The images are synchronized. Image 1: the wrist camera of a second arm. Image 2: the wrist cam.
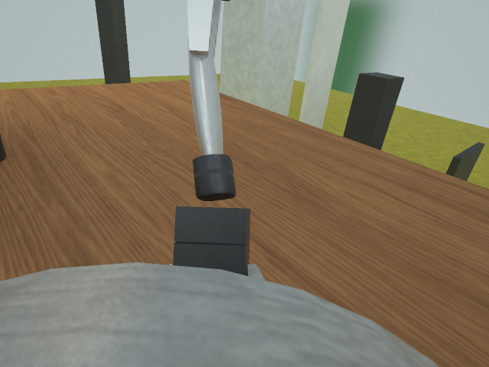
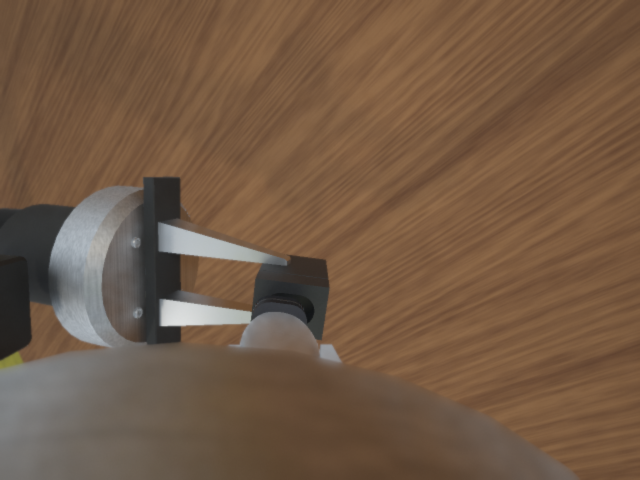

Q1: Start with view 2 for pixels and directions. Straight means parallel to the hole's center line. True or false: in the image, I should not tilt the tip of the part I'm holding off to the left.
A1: True

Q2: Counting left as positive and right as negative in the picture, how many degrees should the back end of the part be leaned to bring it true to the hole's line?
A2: 4°

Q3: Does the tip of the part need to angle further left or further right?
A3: Further right

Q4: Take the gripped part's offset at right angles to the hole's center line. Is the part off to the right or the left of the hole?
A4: It's off to the left.

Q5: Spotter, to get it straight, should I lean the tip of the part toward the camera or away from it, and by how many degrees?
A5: Toward the camera, 9°

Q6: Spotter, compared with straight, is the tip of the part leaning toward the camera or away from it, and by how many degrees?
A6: Away from the camera, 9°

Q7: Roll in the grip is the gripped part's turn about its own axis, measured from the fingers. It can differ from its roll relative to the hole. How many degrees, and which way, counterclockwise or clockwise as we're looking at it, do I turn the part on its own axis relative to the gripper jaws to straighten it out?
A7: 9 degrees counterclockwise

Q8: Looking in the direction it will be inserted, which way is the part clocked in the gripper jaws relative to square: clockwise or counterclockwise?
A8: Clockwise

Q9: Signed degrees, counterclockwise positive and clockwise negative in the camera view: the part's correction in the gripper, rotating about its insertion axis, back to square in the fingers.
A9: 9°
